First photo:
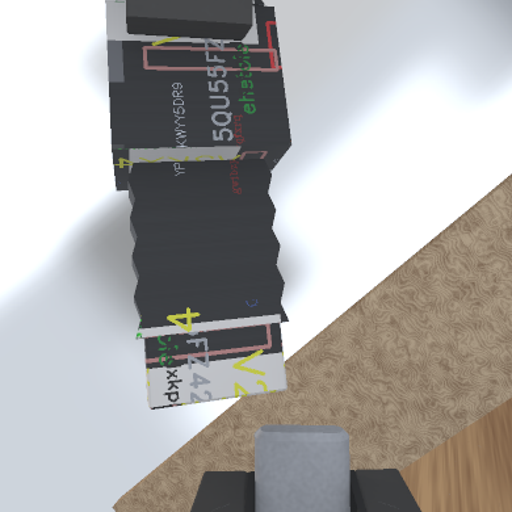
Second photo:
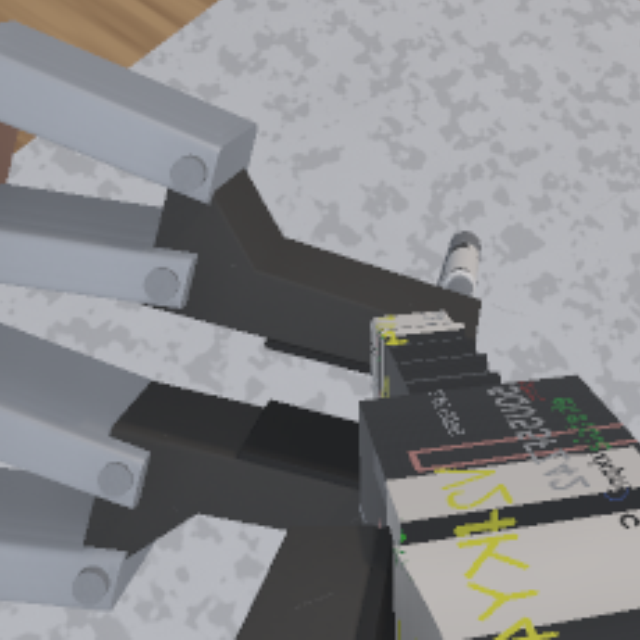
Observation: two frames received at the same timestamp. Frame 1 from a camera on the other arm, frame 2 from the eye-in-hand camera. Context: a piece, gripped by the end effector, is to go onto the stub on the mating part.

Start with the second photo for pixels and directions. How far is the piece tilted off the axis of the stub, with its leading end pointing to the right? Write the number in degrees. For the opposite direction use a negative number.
-14.0

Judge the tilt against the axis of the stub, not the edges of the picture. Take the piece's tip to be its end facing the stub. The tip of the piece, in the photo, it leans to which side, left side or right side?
left

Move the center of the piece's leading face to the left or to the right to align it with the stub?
right

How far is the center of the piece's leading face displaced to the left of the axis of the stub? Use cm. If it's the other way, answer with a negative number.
0.4

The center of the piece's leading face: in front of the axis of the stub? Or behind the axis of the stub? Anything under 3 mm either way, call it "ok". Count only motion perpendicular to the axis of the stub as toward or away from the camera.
in front

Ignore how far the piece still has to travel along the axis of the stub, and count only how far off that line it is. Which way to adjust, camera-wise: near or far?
Far.

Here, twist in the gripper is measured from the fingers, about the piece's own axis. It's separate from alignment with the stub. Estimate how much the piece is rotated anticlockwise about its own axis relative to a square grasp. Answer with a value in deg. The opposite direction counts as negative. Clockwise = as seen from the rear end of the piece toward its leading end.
0.5

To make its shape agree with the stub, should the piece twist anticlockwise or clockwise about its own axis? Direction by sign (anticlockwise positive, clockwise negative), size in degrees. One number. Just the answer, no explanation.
-18.5

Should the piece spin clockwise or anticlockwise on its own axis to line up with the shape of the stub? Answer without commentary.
clockwise

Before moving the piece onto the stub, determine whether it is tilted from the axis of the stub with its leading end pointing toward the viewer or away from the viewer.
away

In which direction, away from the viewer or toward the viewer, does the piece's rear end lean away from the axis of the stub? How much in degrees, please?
toward, 4.8 deg
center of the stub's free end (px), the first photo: (301, 428)
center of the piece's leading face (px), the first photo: (216, 397)
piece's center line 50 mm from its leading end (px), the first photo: (190, 79)
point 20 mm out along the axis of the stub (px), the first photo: (299, 297)
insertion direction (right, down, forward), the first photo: [0.02, 1.00, -0.01]
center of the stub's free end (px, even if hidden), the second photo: (428, 472)
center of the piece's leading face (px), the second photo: (410, 392)
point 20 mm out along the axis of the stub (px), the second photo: (416, 560)
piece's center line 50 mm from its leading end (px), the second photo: (518, 620)
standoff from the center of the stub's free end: 0.7 cm
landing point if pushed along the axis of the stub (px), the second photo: (414, 370)
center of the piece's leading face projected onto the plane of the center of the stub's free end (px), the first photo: (217, 443)
